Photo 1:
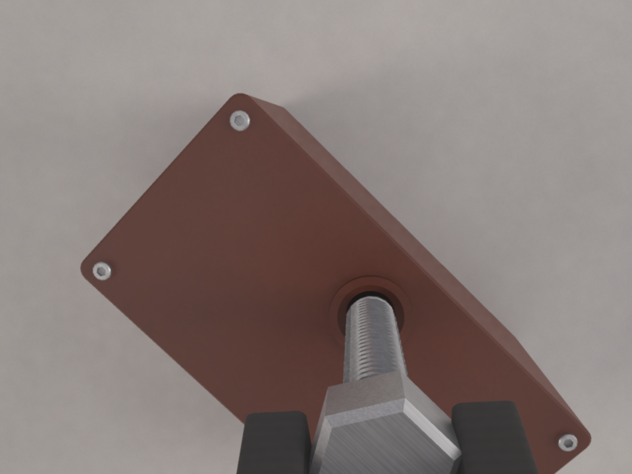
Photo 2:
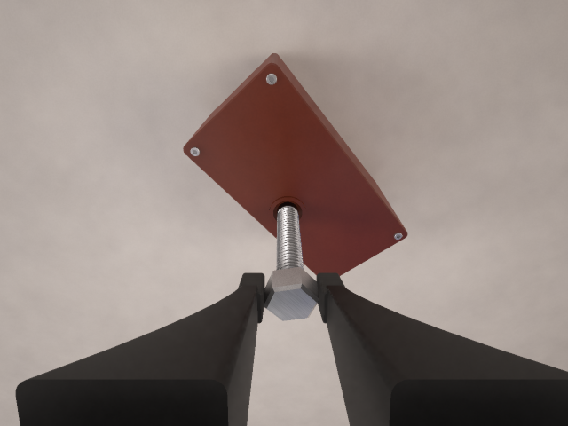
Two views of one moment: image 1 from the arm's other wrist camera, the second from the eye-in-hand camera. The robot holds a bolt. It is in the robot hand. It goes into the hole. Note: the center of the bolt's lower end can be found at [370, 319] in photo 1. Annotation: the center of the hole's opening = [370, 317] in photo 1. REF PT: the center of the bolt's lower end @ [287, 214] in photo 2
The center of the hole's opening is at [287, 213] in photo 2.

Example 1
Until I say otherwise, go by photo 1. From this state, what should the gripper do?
It's lined up and straight, so push it straight in.
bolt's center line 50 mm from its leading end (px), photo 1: [379, 423]
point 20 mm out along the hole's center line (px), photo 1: [373, 348]
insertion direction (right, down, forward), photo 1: [0.06, -0.19, 0.98]
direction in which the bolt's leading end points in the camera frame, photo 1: [0.06, -0.19, 0.98]
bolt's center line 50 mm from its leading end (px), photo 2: [290, 279]
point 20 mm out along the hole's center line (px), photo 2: [288, 234]
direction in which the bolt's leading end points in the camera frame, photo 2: [0.00, -0.52, 0.85]
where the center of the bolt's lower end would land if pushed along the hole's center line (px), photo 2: [287, 213]
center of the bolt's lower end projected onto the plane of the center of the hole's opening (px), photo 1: [370, 317]
